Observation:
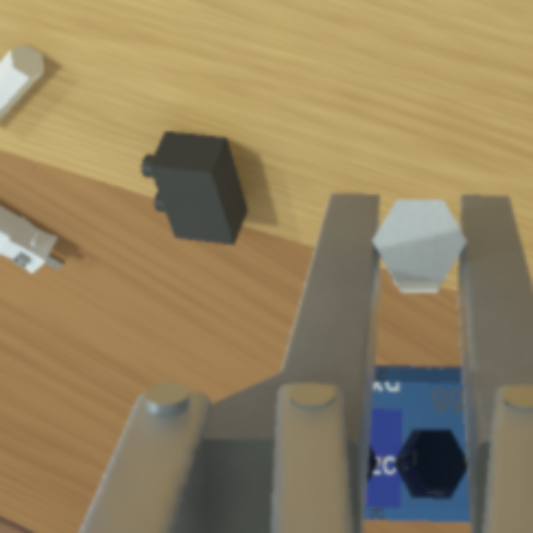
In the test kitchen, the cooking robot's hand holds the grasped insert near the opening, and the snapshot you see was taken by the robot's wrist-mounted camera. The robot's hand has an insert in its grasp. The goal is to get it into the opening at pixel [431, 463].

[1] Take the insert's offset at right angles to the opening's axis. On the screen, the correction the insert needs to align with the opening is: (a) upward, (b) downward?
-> (b) downward

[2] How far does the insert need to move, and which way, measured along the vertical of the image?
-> 34.0 mm toward the bottom

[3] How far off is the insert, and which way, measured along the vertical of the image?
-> 34.0 mm toward the top

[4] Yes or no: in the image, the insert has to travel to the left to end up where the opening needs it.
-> No

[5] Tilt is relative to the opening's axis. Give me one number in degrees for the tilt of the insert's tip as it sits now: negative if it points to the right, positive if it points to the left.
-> +9°
